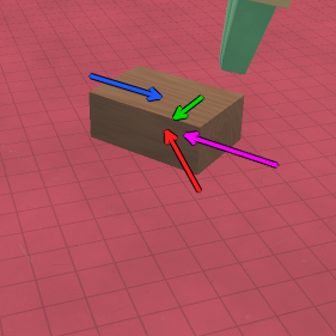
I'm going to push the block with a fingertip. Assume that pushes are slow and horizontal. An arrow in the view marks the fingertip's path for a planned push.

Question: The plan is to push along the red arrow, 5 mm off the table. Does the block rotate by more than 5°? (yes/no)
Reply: yes
